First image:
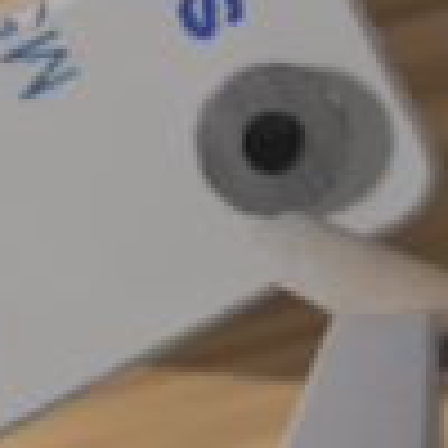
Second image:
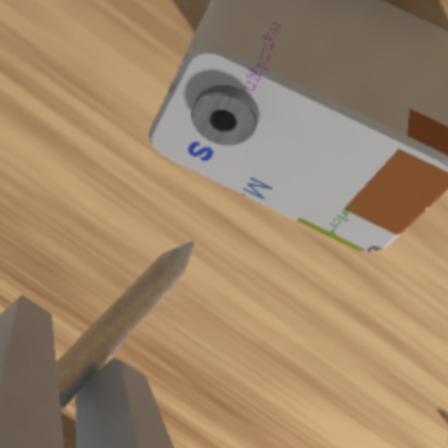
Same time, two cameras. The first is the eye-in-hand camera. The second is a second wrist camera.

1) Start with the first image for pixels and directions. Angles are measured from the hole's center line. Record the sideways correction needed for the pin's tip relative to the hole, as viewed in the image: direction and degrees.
Right, 18°

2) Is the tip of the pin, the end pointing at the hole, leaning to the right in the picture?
No

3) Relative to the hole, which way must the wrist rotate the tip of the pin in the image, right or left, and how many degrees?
Right, 18 degrees

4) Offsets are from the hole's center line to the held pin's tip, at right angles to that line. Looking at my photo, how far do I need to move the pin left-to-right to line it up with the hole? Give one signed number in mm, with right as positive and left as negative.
+2.5 mm

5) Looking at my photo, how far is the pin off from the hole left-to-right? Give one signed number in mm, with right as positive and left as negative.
-2.5 mm
